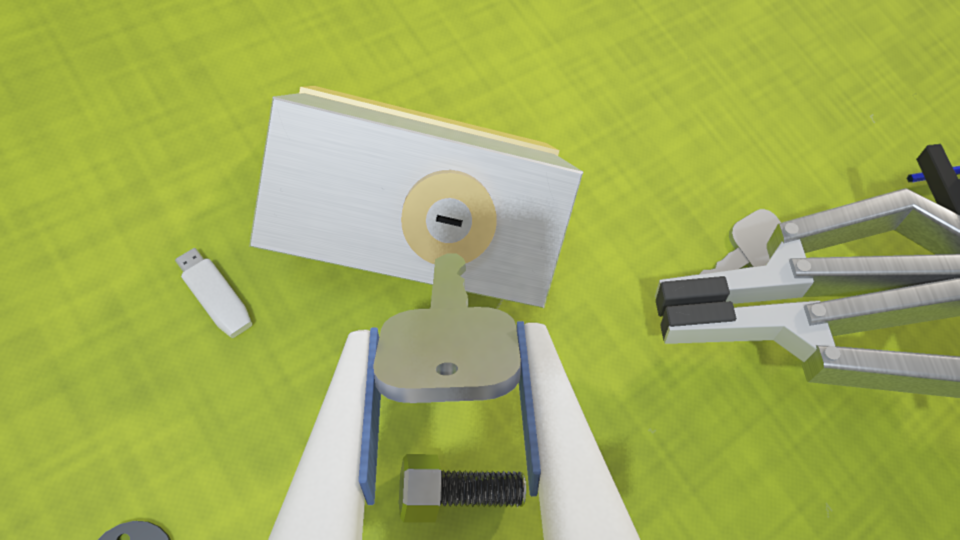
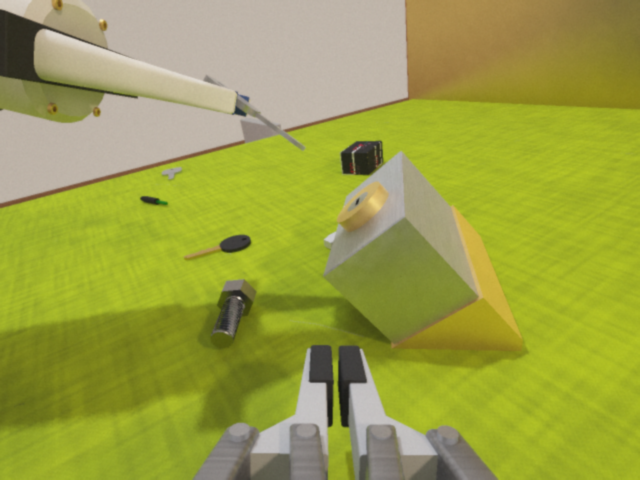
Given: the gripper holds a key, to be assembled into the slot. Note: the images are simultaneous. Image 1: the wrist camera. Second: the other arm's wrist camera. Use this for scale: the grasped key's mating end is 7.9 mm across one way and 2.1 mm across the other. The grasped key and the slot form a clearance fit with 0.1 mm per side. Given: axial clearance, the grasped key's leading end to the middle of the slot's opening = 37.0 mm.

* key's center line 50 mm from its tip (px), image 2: (216, 85)
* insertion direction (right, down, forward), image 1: [-0.07, -0.28, 0.96]
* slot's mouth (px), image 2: (357, 201)
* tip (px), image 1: (451, 257)
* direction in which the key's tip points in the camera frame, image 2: [0.81, 0.56, 0.14]
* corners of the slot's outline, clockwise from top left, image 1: (436, 214), (463, 220), (461, 227), (435, 221)

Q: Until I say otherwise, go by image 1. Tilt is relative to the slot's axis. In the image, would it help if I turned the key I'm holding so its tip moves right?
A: No
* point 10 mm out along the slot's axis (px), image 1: (450, 228)

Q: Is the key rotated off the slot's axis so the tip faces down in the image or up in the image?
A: up

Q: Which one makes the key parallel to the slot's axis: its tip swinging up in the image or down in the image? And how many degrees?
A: down, 10°
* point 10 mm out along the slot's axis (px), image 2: (344, 187)
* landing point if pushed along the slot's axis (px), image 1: (447, 224)

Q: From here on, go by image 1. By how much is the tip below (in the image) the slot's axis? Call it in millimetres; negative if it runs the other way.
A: 1.1
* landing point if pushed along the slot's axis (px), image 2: (355, 202)
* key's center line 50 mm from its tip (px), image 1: (447, 380)
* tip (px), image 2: (304, 149)

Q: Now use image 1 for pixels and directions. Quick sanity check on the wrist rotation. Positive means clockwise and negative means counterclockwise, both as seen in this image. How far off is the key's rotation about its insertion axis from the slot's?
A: -16°

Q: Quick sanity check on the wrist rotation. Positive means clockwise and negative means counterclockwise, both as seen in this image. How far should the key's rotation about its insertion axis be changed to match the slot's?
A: 16°
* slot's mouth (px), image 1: (449, 220)

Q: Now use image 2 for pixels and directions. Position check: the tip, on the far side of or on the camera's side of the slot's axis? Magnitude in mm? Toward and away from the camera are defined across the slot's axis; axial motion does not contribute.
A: far side, 0.5 mm

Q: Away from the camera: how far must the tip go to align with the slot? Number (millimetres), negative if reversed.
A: -0.5
